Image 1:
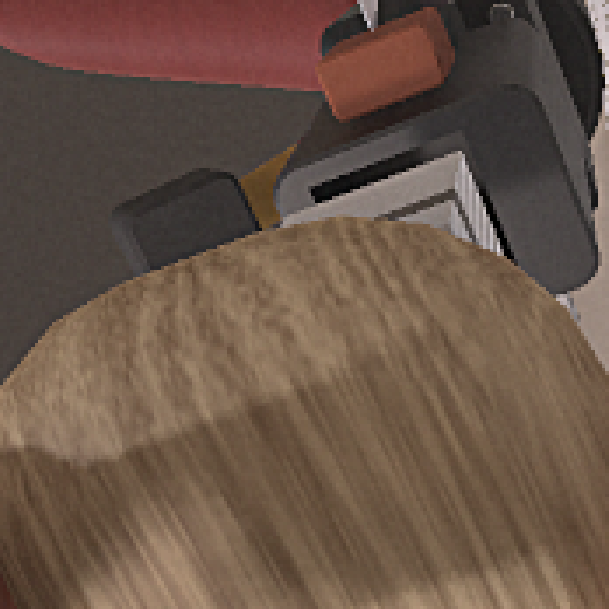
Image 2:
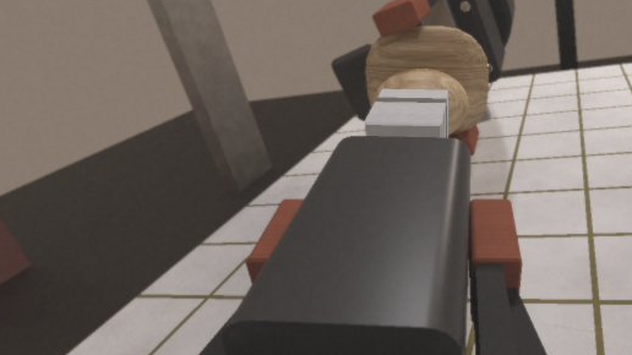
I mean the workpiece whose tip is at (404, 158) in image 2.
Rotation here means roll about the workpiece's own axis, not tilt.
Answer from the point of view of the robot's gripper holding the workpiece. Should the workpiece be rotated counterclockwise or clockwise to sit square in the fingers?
Clockwise
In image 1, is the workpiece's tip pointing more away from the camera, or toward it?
Away
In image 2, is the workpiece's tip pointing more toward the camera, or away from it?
Toward
